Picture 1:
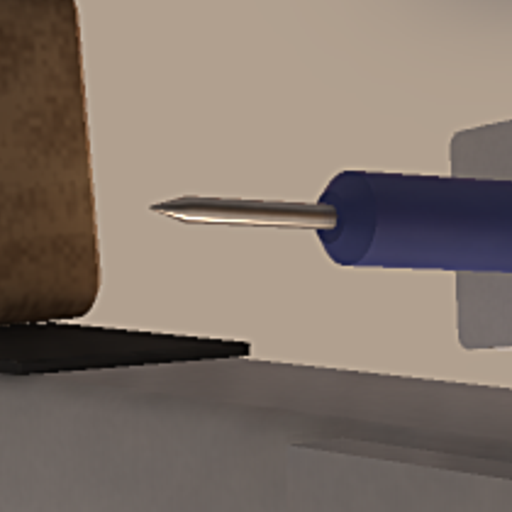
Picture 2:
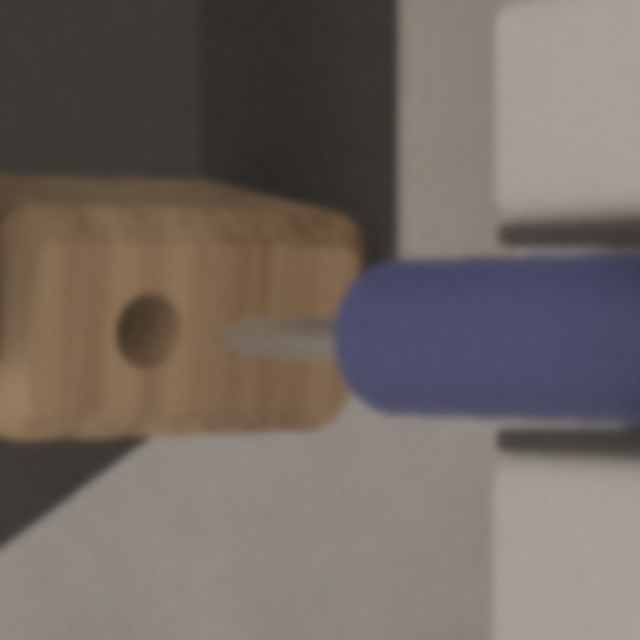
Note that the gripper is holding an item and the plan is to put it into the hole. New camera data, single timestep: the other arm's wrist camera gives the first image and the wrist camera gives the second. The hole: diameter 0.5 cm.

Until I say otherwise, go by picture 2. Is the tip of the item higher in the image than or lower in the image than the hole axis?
higher

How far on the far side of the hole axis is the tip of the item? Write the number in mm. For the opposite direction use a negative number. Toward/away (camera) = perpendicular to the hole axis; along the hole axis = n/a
-1.6

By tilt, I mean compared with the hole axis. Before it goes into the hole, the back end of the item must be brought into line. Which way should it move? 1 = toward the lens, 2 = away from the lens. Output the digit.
2

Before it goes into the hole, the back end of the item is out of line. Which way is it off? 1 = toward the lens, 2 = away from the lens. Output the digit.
1
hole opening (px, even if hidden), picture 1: (52, 196)
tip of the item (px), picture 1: (151, 207)
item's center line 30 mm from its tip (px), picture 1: (422, 222)
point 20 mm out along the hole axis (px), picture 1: (223, 192)
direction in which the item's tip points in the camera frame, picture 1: [-0.89, -0.06, -0.44]
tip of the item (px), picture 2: (218, 337)
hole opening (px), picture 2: (148, 331)
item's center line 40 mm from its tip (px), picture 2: (591, 338)
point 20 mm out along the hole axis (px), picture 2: (327, 385)
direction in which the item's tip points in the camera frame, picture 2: [-0.59, -0.01, 0.81]
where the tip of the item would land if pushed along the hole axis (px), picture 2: (132, 311)
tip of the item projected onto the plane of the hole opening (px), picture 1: (63, 209)
